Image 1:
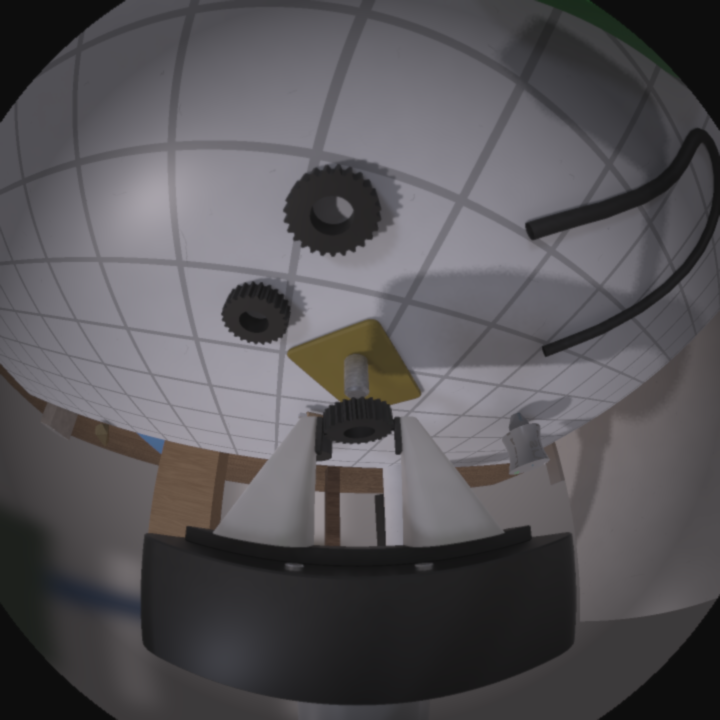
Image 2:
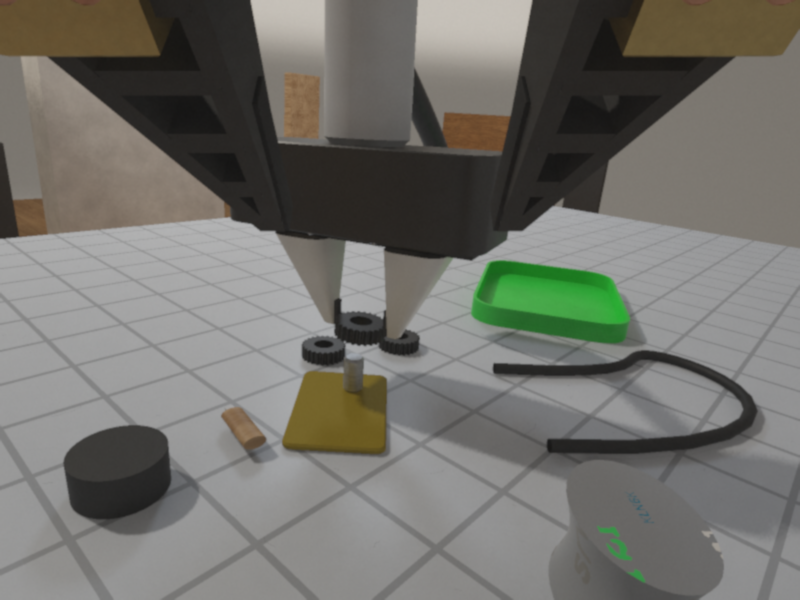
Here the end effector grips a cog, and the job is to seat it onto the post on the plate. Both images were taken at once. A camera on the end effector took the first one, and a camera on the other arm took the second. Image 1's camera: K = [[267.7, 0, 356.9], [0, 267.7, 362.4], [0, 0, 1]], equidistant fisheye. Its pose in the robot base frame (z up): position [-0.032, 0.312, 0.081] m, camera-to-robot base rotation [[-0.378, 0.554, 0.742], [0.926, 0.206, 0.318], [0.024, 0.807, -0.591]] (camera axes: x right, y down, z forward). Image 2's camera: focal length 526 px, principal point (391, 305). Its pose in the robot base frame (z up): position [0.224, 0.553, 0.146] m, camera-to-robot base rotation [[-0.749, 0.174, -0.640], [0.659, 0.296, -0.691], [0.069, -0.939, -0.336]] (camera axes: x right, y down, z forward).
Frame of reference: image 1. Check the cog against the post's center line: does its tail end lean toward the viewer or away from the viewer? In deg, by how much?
0.1° toward
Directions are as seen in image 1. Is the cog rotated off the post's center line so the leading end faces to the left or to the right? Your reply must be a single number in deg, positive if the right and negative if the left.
-3.5
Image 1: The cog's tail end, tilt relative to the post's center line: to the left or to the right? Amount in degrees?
3.5° right
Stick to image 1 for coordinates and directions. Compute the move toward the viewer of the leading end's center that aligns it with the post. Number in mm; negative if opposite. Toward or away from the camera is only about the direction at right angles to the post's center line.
-4.6
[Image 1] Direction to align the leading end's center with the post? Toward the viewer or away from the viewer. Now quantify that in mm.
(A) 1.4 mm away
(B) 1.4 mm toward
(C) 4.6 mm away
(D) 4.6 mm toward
C
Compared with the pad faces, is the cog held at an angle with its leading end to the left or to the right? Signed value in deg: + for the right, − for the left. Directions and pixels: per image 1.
-4.9
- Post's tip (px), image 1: (356, 394)
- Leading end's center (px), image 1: (357, 413)
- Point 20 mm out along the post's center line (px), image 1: (358, 437)
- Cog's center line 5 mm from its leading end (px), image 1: (358, 424)
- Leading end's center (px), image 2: (359, 335)
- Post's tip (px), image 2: (354, 356)
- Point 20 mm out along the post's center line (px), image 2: (355, 322)
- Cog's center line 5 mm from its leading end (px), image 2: (360, 326)
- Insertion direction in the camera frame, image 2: [-0.07, 0.94, 0.34]
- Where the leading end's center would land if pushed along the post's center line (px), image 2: (358, 353)
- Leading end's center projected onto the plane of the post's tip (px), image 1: (356, 389)
